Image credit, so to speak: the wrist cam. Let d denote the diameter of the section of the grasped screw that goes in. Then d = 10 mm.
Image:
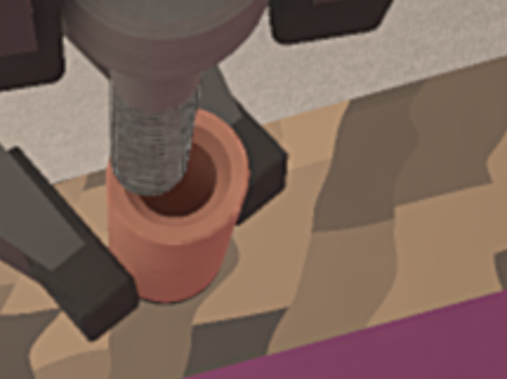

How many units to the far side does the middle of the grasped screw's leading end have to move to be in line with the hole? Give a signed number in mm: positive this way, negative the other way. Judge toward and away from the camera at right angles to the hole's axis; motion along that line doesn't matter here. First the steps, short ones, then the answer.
Leading end at (148, 159), hole at (176, 174)
Gap along the axis ≈ 0.2 mm
Pushed straight in, it lands at (148, 160)
Its miss has a component of 12.4 px to the far side
Scale that way ≈ 7.7 px/mm
Offset = 12.4 / 7.7 = 1.6 mm
Answer: -1.6

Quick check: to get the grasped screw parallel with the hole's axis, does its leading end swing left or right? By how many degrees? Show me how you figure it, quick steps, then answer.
Leading end at (148, 159)
30 mm back along its center line: (156, 62)
If it were straight, that would be at (155, 65)
The difference has a component of 1.4 px right
At about 9.74 px/mm, that's 1.4 / 9.74 = 0.1 mm
Its rear end leans asin(0.1 / 30) = 0° that way
Answer: 0°

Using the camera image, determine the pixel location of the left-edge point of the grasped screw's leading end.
(111, 157)

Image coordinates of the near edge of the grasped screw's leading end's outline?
(145, 196)

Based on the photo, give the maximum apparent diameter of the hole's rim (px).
83 px

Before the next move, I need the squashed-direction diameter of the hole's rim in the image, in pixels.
78 px

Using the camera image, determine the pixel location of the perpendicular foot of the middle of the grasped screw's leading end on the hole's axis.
(176, 174)
